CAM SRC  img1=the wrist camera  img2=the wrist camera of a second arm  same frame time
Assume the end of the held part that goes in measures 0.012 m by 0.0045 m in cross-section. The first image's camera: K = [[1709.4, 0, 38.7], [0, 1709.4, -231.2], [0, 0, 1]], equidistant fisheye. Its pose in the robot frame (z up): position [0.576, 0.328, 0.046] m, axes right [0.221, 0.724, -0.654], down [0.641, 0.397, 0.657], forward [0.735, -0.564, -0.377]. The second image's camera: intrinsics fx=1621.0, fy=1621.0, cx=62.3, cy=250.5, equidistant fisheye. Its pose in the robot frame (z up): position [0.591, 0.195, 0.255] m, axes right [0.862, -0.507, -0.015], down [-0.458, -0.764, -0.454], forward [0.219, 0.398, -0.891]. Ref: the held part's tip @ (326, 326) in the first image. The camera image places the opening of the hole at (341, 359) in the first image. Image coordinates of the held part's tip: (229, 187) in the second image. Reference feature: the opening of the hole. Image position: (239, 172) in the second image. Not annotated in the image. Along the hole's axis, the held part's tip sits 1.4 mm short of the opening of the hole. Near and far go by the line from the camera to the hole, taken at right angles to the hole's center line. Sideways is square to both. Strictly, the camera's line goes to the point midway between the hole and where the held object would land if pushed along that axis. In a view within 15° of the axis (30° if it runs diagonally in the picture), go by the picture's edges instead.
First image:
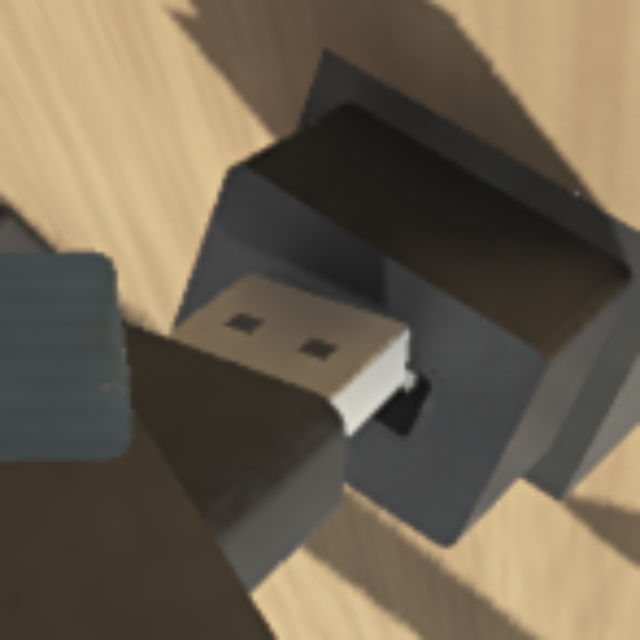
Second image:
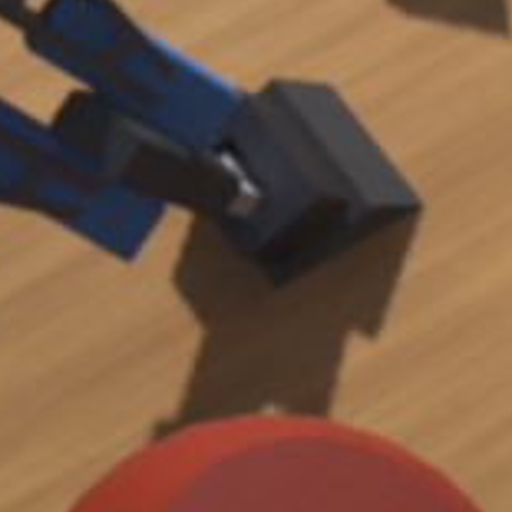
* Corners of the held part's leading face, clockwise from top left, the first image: (248, 269), (411, 323), (405, 382), (246, 327)
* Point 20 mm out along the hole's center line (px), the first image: (155, 496)
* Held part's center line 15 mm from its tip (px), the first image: (193, 438)
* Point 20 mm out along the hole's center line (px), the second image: (183, 156)
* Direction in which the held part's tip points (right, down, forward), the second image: [0.52, 0.15, 0.84]
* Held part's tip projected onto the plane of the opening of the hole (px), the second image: (232, 188)
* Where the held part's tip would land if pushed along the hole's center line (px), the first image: (337, 318)

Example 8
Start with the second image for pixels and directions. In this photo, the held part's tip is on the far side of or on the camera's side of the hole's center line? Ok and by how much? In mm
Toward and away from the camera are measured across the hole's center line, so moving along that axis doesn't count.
0 mm

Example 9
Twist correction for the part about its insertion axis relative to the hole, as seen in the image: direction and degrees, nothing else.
clockwise 16°

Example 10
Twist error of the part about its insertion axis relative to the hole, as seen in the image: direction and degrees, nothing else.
counterclockwise 16°

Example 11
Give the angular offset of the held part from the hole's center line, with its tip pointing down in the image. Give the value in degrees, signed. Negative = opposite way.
4
